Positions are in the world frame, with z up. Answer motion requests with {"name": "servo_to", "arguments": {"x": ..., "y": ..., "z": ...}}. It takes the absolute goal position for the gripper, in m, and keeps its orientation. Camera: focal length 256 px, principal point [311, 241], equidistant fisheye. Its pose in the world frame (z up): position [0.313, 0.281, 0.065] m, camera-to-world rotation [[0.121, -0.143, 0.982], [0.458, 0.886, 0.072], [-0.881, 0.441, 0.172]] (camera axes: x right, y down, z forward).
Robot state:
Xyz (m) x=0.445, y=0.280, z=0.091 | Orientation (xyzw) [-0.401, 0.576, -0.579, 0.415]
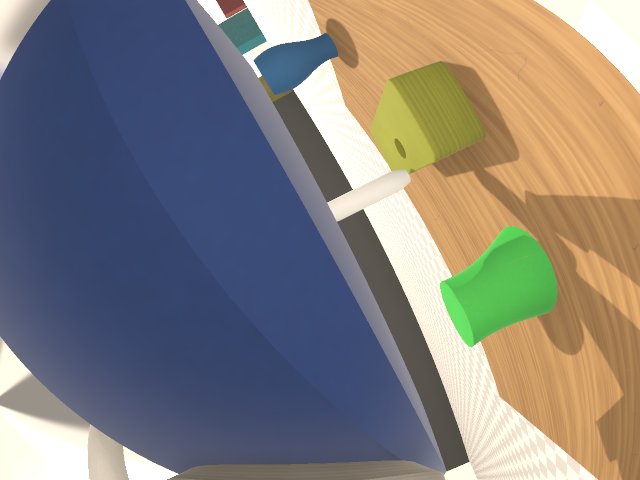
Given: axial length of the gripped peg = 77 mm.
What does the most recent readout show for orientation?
[-0.401, 0.576, -0.579, 0.415]
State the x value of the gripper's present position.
0.445
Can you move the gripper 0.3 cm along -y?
{"name": "servo_to", "arguments": {"x": 0.445, "y": 0.277, "z": 0.091}}
